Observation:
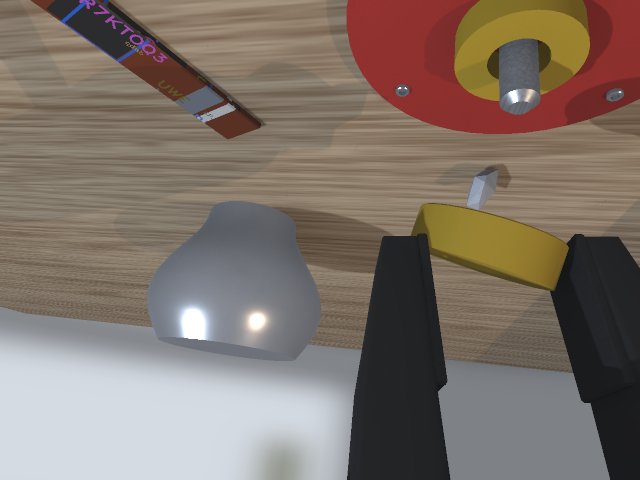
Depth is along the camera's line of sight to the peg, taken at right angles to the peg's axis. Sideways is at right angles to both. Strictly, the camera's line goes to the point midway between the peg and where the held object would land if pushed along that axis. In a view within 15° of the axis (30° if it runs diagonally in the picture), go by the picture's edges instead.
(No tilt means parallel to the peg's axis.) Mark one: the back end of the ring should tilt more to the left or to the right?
right

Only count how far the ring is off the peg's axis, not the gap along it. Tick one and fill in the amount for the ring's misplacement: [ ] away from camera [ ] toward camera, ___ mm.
Toward camera, 2.9 mm

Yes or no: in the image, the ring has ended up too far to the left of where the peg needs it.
Yes

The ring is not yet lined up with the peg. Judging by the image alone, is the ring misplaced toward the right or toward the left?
Toward the left

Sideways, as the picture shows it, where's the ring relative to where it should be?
Too far left

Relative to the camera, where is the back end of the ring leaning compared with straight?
Away from the camera

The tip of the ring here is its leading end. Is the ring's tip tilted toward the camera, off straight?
Yes.
